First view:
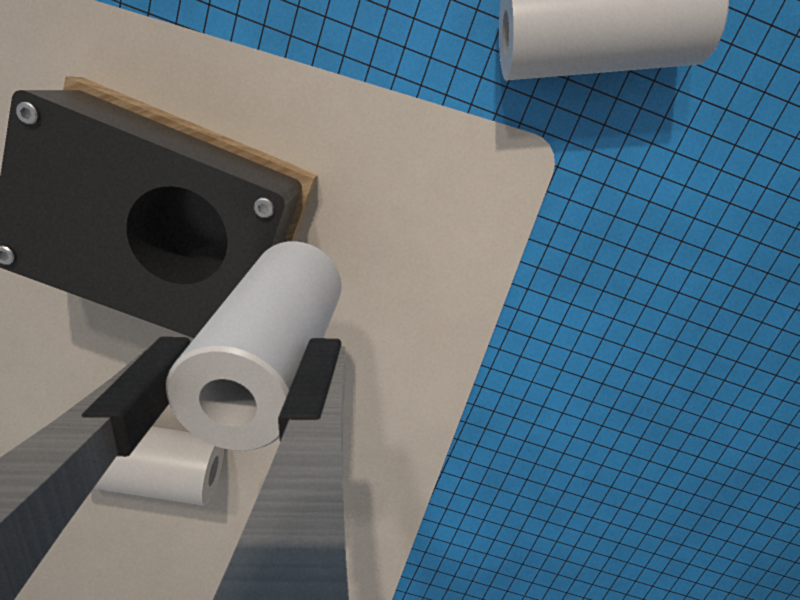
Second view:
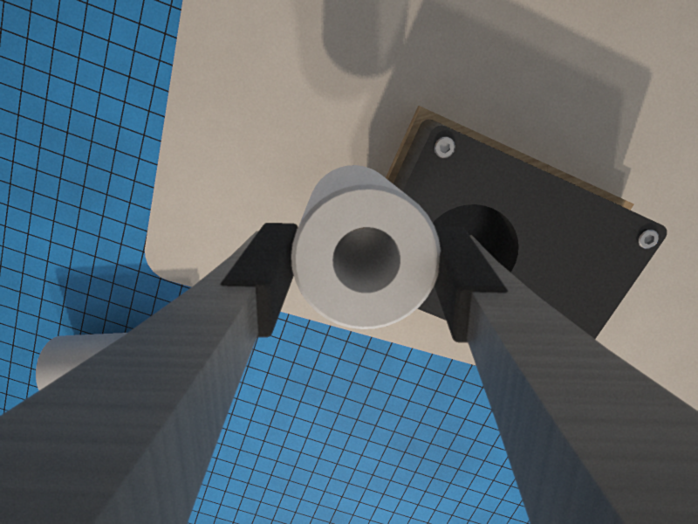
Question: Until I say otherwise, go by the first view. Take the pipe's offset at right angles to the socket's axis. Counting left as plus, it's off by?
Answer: -37 mm
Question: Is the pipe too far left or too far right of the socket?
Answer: right
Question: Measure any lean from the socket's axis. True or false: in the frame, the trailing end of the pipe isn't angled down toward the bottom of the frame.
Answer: False
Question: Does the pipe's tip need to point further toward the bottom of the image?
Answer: Yes
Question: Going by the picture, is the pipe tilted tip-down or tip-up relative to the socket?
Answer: tip-up
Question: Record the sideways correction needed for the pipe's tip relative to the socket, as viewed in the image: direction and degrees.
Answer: Left, 3°
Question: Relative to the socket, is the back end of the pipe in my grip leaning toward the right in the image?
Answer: No
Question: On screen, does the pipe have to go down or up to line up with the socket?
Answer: Up
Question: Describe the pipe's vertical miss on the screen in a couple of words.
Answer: Too far down
